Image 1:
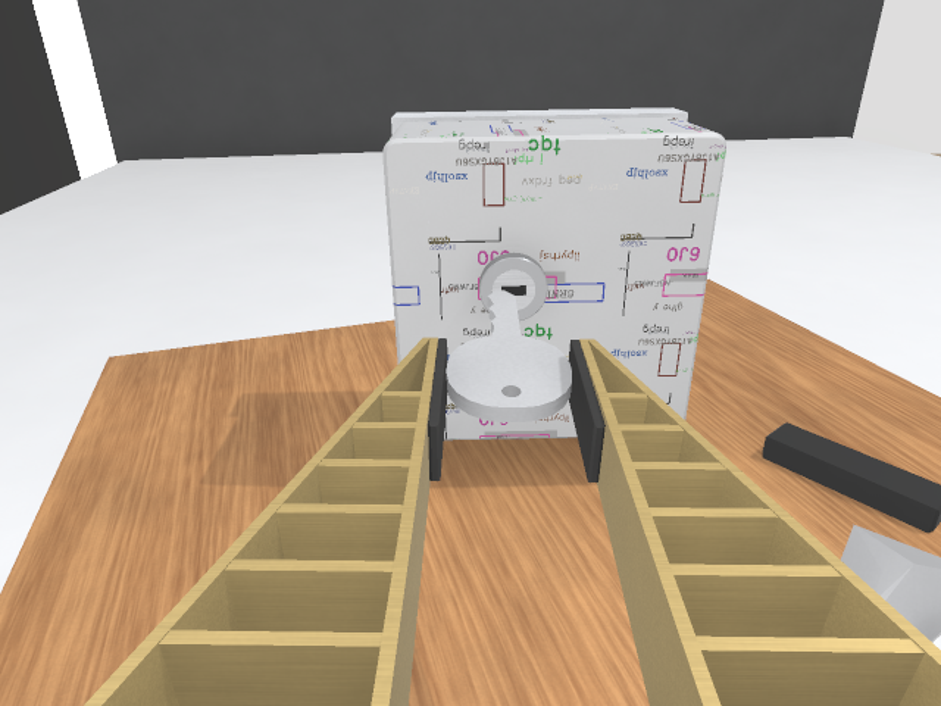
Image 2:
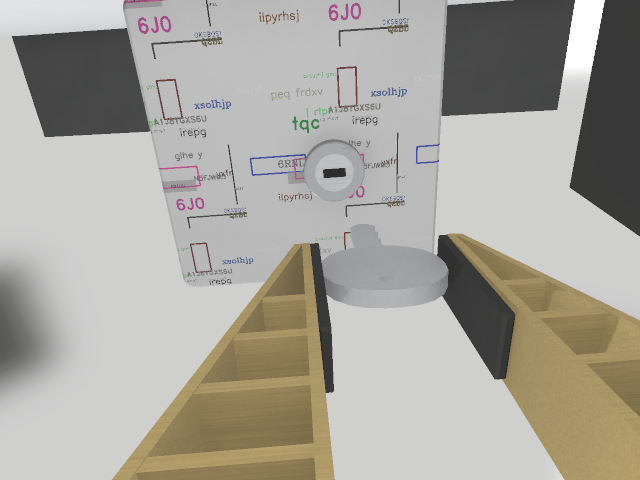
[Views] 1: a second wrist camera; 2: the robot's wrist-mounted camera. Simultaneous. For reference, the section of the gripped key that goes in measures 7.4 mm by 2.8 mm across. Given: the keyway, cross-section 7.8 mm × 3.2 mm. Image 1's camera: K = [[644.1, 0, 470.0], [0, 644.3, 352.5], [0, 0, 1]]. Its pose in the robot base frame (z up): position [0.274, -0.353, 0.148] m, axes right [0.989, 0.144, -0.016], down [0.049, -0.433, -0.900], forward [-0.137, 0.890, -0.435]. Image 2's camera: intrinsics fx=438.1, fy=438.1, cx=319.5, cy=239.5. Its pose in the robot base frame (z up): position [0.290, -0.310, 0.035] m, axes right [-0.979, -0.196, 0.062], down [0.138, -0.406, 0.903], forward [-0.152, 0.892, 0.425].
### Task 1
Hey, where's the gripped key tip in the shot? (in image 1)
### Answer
[500, 295]
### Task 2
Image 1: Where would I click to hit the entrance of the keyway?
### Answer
[513, 290]
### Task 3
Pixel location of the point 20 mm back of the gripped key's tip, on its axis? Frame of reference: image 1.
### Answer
[504, 335]
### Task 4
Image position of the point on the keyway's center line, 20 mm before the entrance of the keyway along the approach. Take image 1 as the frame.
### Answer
[518, 315]
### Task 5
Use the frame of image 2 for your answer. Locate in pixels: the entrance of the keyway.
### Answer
[334, 172]
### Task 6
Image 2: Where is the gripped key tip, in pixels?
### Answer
[361, 228]
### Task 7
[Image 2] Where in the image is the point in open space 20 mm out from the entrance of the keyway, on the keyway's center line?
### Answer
[339, 191]
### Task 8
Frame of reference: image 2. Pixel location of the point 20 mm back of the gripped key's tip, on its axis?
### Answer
[371, 249]
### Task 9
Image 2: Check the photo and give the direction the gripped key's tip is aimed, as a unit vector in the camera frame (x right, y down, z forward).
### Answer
[-0.03, -0.29, 0.96]
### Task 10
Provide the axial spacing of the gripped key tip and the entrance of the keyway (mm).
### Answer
28.1
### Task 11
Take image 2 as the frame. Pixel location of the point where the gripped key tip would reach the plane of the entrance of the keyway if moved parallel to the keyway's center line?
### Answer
[351, 196]
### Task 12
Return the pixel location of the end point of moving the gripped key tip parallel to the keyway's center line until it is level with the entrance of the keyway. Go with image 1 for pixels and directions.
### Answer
[495, 262]
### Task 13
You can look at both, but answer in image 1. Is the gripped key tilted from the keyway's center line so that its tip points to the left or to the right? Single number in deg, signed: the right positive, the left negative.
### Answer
1
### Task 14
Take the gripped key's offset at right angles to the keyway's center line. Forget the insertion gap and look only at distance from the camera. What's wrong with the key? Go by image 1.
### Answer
Too close to the camera.
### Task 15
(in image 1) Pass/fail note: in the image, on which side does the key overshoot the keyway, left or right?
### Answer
Left
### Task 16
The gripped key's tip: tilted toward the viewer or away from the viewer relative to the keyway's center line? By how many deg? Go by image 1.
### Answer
8° toward
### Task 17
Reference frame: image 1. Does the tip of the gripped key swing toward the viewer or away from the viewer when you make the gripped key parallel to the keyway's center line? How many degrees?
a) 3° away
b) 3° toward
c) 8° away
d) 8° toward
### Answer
c
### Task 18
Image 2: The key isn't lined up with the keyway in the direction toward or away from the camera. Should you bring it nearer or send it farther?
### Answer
Nearer
